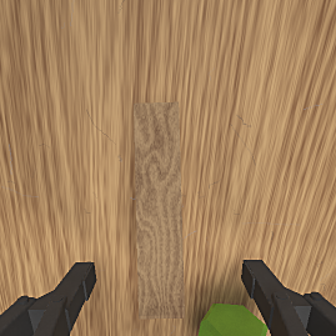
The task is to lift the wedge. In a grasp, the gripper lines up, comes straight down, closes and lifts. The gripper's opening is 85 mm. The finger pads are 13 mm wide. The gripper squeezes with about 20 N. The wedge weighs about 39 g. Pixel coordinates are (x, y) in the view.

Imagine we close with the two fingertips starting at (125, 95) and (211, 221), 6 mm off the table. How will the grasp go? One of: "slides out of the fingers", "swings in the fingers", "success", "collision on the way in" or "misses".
slides out of the fingers
